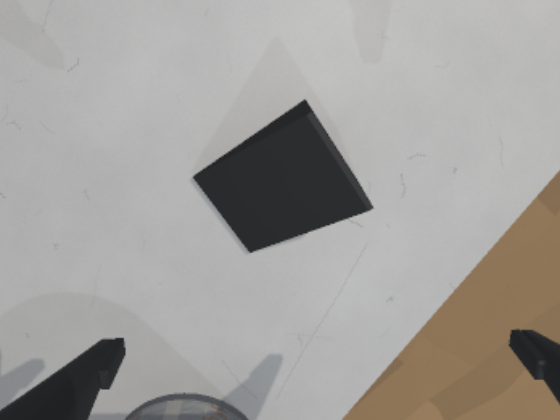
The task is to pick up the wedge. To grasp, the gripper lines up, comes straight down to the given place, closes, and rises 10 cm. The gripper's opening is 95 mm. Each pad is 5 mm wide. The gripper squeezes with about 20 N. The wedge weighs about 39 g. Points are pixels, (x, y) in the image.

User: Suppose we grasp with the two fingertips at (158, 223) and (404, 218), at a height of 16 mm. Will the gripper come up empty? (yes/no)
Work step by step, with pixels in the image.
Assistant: Way in: clear.
The fingers overlap it by 10 mm from their tips.
They meet a corner or a slope.
That's too steep for friction to hold.
Answer: yes
